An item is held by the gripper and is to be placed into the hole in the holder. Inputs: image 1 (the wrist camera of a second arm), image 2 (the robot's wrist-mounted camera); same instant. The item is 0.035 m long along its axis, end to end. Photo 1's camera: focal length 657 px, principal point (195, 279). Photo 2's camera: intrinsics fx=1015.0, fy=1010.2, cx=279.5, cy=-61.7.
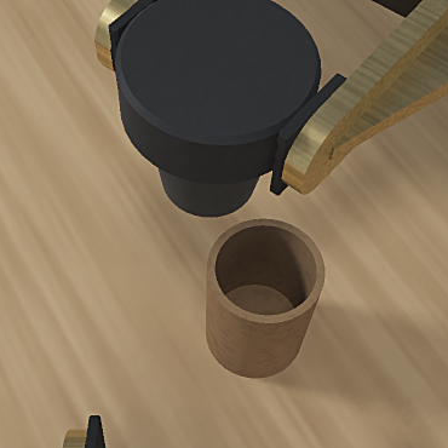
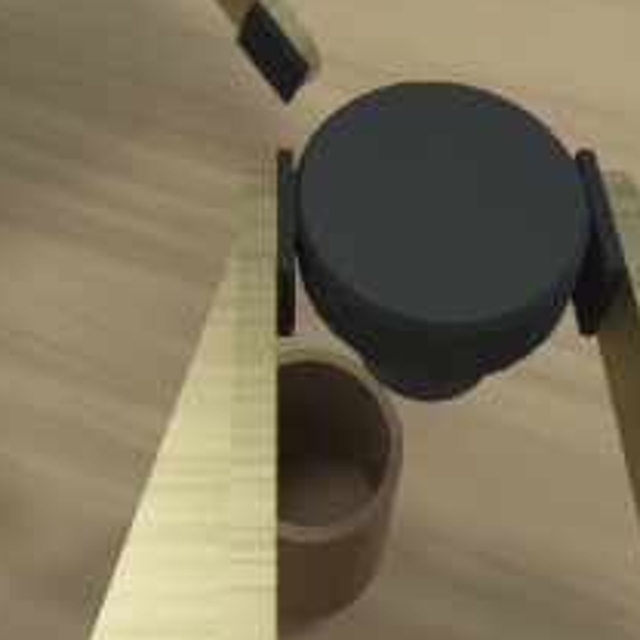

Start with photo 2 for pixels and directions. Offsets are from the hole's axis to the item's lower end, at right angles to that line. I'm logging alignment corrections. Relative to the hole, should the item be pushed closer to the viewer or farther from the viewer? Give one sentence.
It should be pushed closer to the viewer.
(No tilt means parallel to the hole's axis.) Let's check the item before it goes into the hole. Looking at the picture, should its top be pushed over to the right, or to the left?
Right
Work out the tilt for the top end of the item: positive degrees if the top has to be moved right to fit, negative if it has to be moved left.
+2.7°
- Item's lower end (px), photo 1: (208, 176)
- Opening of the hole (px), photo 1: (265, 268)
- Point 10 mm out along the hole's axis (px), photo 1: (269, 249)
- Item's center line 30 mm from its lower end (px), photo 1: (216, 79)
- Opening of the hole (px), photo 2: (310, 438)
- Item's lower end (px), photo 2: (424, 329)
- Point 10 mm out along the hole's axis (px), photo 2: (311, 413)
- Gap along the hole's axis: 29 mm
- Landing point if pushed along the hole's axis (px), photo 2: (406, 413)
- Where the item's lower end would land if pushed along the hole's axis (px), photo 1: (207, 244)
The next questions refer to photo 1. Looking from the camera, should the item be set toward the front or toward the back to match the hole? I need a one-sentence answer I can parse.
It should be set toward the front.
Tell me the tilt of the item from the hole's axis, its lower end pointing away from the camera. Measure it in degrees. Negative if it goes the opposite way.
+1.5
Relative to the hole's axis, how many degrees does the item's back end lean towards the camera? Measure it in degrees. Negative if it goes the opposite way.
+1.5
